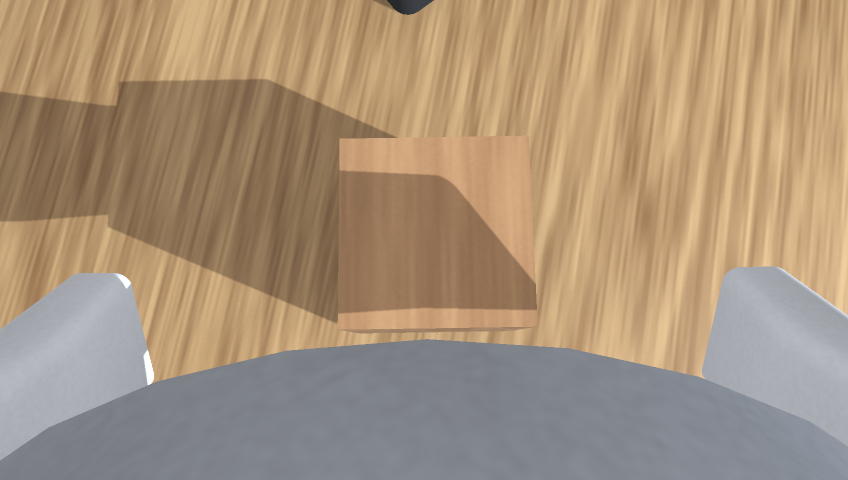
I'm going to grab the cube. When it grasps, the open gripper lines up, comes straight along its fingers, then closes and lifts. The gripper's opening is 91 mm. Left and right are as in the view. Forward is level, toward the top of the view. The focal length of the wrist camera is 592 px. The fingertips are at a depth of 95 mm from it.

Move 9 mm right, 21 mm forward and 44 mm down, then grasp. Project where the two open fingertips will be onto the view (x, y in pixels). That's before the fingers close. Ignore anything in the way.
[276, 246] and [656, 242]

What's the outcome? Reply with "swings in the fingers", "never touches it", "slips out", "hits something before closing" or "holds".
holds

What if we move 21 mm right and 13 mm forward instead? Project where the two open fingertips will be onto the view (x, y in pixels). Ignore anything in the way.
[278, 251] and [835, 245]

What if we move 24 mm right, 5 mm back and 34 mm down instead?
[325, 359] and [751, 355]

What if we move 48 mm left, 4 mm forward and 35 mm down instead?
[3, 318] and [416, 314]

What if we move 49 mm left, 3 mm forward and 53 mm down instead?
[49, 323] and [414, 319]

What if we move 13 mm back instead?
[136, 418] and [719, 413]

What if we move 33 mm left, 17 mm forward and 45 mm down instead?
[100, 263] and [480, 259]
